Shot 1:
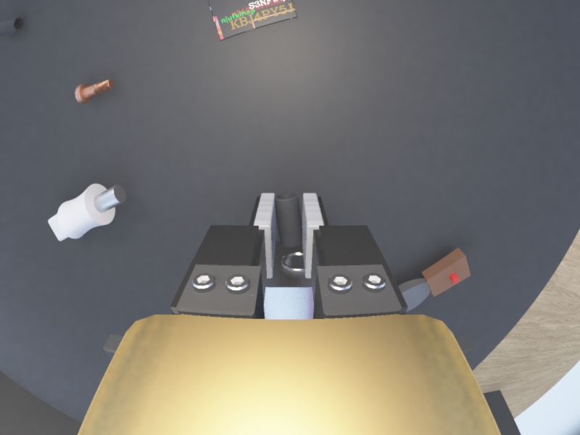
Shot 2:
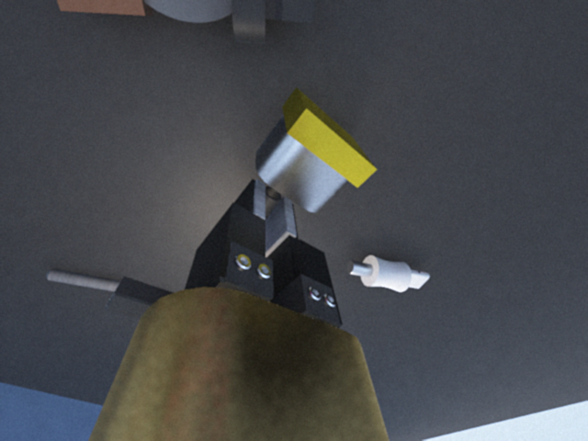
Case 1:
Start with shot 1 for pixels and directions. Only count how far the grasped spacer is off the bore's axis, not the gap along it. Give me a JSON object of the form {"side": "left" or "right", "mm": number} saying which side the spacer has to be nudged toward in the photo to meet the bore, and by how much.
{"side": "right", "mm": 3}
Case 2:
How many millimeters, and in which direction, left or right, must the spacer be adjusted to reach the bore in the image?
3 mm, right
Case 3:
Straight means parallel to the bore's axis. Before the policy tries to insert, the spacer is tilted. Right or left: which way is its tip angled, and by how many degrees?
Right, 7 degrees
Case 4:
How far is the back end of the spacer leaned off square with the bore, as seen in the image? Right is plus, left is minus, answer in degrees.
-7°
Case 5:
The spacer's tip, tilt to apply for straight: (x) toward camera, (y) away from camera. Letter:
y
